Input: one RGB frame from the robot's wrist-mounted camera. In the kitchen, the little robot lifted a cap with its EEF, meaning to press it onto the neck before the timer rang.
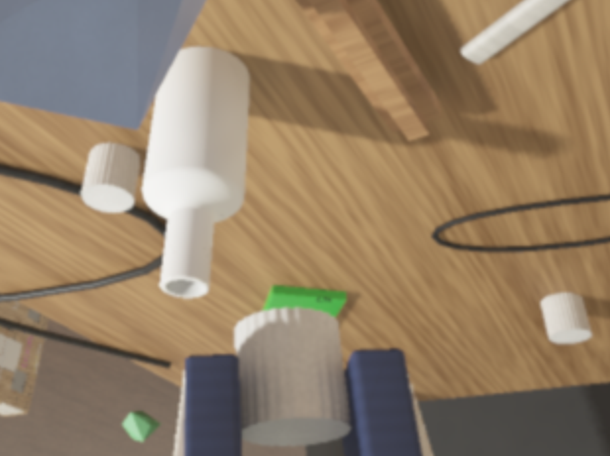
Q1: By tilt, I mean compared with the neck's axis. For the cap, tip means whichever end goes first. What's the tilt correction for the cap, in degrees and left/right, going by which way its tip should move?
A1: 5° right
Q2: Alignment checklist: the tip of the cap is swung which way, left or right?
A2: left
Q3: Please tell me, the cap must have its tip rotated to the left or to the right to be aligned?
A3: To the right.
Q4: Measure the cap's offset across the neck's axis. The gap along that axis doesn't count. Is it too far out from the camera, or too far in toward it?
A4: Too far in toward the camera, 40.4 mm.
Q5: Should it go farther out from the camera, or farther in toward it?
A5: Farther out from the camera, 40.4 mm.
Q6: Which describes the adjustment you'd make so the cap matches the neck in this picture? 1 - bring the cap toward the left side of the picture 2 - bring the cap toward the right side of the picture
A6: 1
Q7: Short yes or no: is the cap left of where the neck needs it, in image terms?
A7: No
